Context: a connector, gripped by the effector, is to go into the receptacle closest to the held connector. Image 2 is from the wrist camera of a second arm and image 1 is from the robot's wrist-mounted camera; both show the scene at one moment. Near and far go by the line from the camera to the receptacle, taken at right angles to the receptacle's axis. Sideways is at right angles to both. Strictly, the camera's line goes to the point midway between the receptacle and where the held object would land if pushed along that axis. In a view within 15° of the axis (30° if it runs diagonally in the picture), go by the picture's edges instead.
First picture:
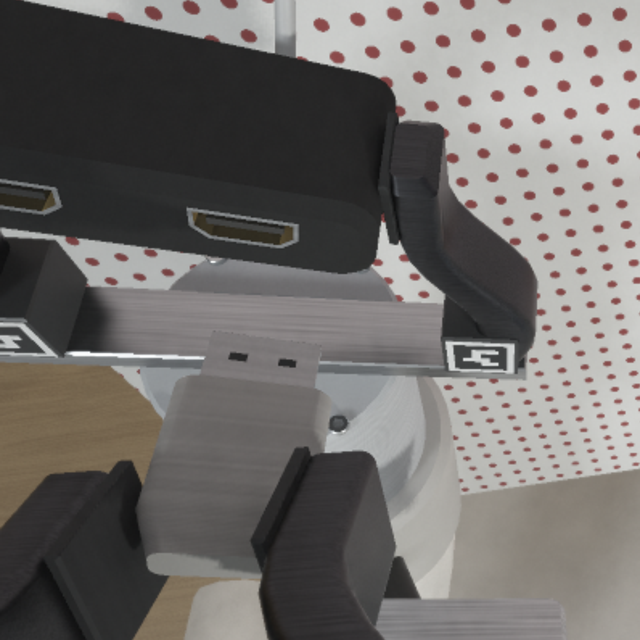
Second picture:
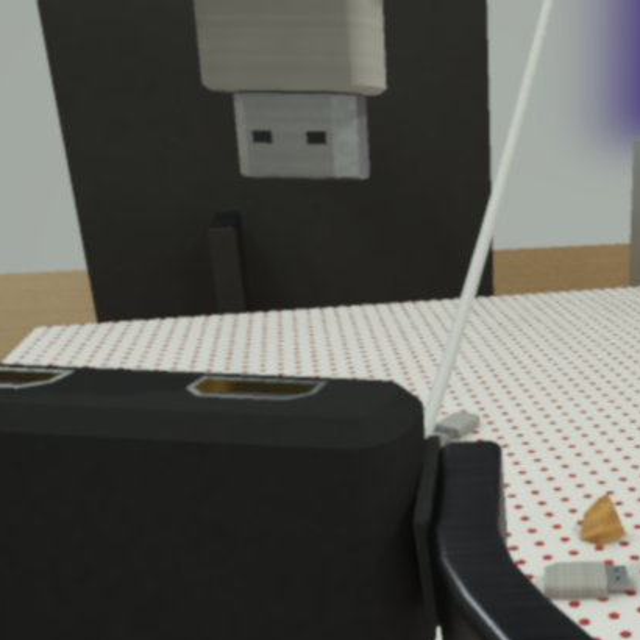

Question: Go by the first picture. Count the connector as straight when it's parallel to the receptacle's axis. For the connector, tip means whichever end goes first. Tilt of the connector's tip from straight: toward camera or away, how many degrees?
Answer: Away, 4.0°

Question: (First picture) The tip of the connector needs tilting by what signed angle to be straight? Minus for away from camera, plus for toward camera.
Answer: +4.0°

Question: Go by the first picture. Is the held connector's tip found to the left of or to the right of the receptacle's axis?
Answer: Right

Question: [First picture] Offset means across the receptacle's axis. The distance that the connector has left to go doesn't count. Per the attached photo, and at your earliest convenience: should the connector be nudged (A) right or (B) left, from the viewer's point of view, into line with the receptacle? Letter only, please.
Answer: B

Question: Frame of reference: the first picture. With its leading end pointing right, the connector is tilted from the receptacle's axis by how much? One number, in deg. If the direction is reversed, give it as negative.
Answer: 0.6

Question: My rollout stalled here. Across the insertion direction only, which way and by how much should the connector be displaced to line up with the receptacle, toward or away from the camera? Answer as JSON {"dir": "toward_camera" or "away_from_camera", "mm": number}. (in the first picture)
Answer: {"dir": "away_from_camera", "mm": 4.2}

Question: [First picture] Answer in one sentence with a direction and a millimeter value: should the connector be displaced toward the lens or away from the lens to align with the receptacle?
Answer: It should be displaced 4.2 mm away from the lens.
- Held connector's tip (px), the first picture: [268, 347]
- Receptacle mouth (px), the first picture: [244, 229]
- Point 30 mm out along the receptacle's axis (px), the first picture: [202, 384]
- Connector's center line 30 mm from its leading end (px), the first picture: [224, 534]
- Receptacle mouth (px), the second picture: [253, 388]
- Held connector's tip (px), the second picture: [301, 177]
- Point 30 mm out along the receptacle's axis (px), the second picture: [217, 126]
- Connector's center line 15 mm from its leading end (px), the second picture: [291, 32]
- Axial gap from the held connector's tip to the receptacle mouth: 24.5 mm
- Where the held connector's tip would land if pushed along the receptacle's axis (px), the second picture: [323, 382]
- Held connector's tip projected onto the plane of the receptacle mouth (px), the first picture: [295, 224]
